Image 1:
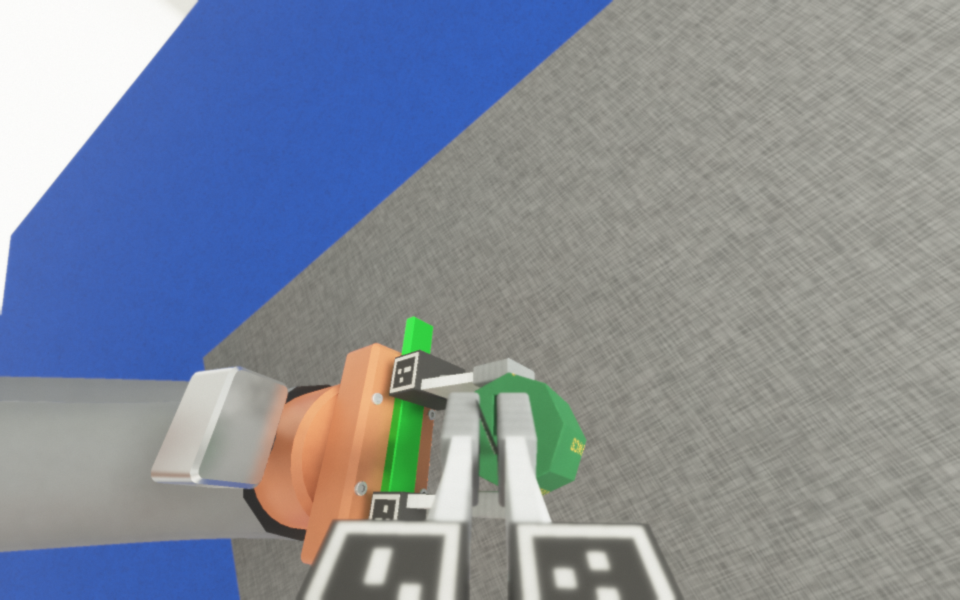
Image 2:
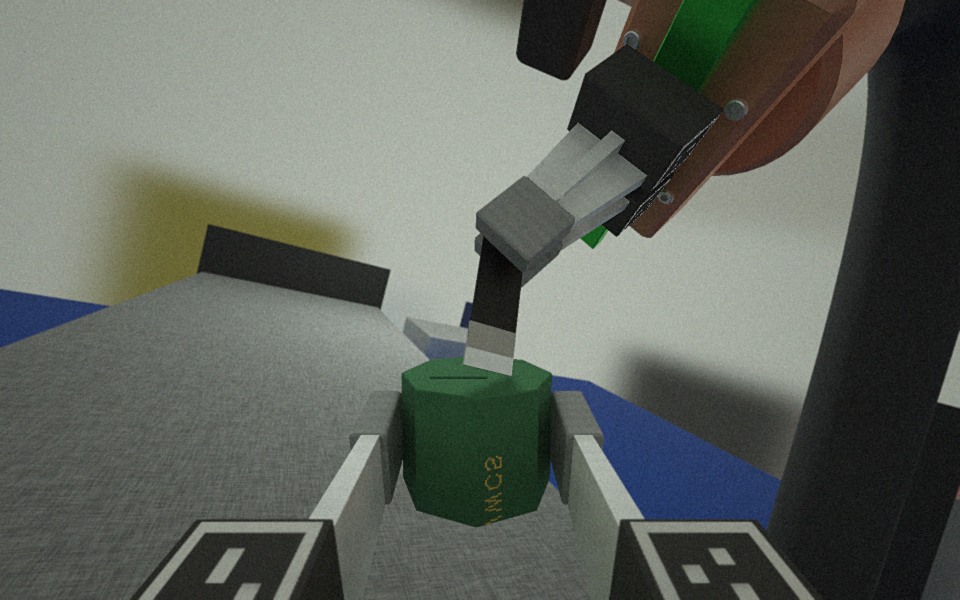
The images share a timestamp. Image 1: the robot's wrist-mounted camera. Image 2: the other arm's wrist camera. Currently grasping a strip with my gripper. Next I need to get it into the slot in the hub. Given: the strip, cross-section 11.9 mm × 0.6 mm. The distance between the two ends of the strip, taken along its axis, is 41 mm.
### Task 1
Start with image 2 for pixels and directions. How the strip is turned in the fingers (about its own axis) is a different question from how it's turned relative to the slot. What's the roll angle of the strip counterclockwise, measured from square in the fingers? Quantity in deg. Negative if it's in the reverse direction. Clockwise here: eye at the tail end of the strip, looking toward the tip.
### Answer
24
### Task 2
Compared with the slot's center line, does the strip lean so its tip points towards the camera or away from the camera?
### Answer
Towards
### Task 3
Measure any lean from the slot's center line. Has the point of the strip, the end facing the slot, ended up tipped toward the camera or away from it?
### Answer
Toward the camera
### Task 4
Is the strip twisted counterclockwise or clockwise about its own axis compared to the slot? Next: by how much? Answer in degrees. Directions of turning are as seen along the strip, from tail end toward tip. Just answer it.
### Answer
24° counterclockwise
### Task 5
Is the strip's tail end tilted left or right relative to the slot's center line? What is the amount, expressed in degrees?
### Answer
8° right
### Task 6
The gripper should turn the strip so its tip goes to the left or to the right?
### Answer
So the tip goes to the right.
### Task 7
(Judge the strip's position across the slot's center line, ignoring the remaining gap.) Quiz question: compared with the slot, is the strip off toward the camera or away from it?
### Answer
Toward it
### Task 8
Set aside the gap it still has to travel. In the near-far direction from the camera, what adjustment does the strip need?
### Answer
Move it farther from the camera.
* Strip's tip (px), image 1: x=487, y=434
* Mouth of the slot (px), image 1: x=495, y=414
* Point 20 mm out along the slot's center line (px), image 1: x=464, y=397
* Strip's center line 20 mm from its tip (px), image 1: x=487, y=431
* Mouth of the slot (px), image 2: x=458, y=377
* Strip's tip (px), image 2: x=487, y=370
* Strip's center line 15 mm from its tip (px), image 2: x=496, y=307
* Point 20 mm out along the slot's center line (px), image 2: x=458, y=288
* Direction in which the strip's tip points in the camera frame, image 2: [-0.14, 0.92, -0.36]
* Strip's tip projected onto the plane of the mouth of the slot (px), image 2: x=487, y=379
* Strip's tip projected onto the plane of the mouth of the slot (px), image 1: x=490, y=436
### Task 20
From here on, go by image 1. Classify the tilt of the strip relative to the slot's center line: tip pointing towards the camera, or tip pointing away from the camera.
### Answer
Away
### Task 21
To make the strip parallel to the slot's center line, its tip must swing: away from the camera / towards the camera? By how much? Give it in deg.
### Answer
27° towards
